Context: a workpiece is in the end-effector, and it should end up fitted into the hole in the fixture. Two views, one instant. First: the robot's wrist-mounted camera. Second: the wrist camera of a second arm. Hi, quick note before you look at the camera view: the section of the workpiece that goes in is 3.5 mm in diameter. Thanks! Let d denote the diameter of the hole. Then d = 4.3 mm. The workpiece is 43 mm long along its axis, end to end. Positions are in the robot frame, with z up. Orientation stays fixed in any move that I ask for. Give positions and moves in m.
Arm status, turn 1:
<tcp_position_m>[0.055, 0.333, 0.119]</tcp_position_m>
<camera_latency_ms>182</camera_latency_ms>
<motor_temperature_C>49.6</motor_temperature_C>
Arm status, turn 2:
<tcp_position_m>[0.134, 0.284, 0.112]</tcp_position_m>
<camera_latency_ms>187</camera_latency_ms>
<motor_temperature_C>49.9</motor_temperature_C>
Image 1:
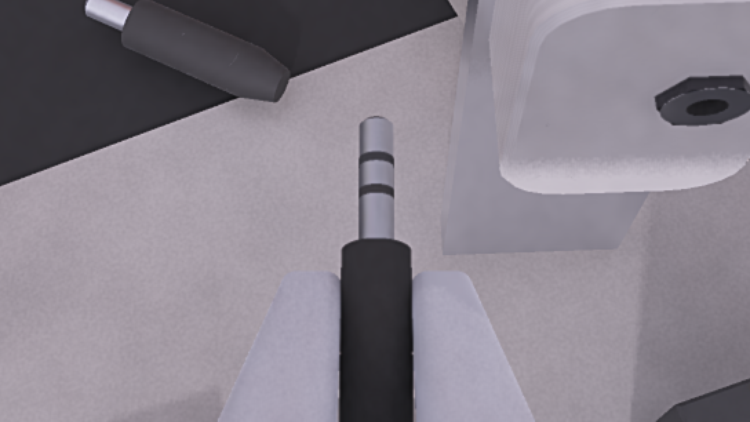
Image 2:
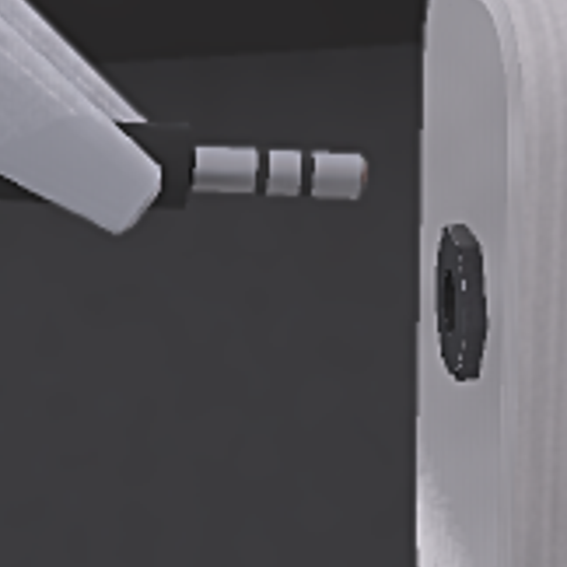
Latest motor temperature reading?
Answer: 49.9 C

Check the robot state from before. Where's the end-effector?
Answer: [0.134, 0.284, 0.112]
